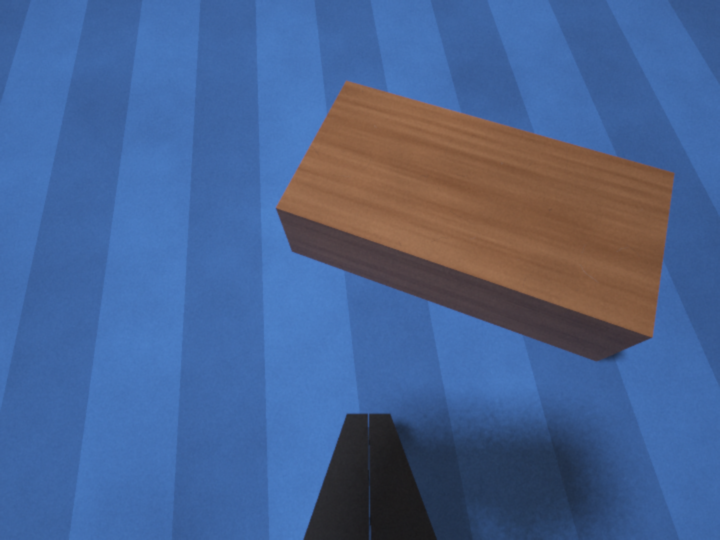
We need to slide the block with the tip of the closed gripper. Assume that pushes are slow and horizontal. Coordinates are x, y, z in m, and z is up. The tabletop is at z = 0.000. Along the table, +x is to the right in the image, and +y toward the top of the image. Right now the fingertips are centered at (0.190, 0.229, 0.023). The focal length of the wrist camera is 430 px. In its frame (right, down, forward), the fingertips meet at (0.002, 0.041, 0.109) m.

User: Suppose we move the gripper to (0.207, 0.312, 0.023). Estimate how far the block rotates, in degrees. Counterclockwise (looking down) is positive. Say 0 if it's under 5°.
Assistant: -33

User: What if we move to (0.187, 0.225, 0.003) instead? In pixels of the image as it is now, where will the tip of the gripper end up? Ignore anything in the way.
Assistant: (356, 450)

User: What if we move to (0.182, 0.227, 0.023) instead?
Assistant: (335, 440)

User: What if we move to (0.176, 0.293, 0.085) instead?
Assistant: (285, 35)
